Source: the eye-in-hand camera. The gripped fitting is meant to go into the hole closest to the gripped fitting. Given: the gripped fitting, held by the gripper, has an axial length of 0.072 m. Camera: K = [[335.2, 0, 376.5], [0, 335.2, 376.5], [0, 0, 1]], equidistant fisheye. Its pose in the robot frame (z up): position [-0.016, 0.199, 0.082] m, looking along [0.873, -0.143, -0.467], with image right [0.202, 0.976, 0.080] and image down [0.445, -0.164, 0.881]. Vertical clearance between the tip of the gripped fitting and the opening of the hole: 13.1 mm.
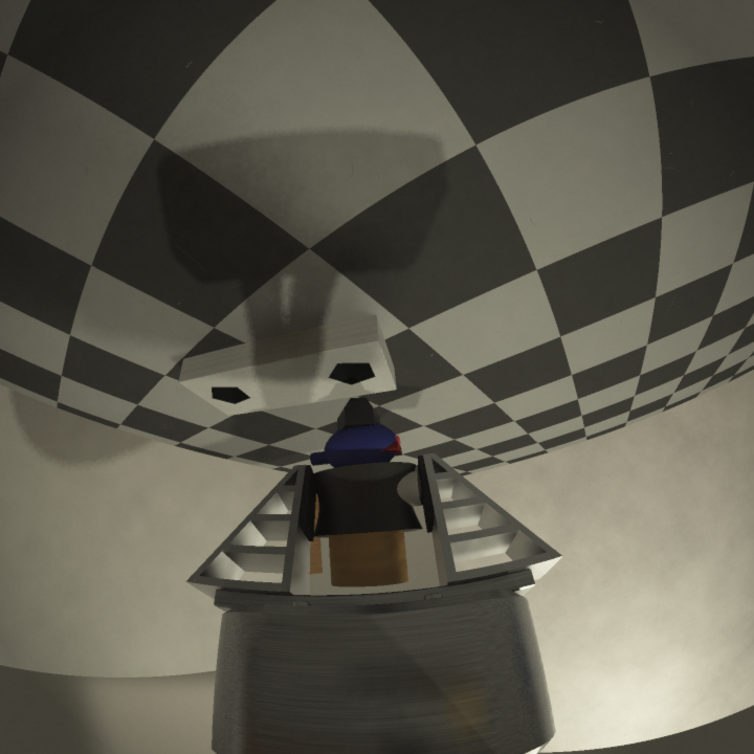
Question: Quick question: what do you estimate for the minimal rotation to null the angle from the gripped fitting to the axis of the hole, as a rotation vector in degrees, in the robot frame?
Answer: [0, 2, 0]
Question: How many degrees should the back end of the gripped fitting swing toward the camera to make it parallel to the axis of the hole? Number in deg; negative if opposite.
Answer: -2
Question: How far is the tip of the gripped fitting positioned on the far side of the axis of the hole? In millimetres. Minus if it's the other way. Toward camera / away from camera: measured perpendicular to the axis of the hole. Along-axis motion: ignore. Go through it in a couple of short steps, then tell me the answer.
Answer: Tip at (357, 402), hole at (352, 373)
Gap along the axis ≈ 13.1 mm
Pushed straight in, it lands at (356, 374)
Its miss has a component of 1.3 px away from the camera
Scale that way ≈ 1.11 px/mm
Offset = 1.3 / 1.11 = 1.2 mm
Final answer: 1.2
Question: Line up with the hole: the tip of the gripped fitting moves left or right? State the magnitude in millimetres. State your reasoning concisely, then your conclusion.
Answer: Tip at (357, 402), hole at (352, 373)
Gap along the axis ≈ 13.1 mm
Pushed straight in, it lands at (356, 374)
Its miss has a component of 3.9 px right
Scale that way ≈ 2.32 px/mm
Offset = 3.9 / 2.32 = 1.7 mm
Final answer: left, 1.7 mm
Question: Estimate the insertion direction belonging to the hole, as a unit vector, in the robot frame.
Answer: [0.00, 0.00, -1.00]
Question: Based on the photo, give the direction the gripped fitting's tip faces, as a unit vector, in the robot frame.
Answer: [0.03, 0.00, -1.00]
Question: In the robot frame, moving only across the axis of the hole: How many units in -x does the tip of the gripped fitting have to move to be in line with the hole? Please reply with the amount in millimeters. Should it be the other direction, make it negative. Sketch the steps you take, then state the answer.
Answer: Move right ≈ -1.7 mm, along [0.24, 0.97, 0.00]
Move away from the camera ≈ -1.1 mm, along [0.97, -0.24, 0.00]
x: -1.7 × 0.24 + -1.1 × 0.97 = -1.5 mm
Final answer: 1.5
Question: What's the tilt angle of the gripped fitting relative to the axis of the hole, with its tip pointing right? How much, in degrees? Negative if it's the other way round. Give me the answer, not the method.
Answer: 0
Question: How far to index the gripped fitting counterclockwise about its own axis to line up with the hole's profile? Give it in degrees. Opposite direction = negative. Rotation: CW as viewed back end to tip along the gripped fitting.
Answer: -3
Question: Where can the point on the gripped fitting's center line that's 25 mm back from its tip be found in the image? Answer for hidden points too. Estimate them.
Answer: (361, 460)
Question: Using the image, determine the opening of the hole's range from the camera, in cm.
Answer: 14.4 cm
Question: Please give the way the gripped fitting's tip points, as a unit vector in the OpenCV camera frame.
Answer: [-0.07, -0.86, 0.50]
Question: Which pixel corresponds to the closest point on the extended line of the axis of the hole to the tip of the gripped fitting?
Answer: (353, 401)
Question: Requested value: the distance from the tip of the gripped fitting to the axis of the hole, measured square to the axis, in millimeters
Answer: 2.0 mm
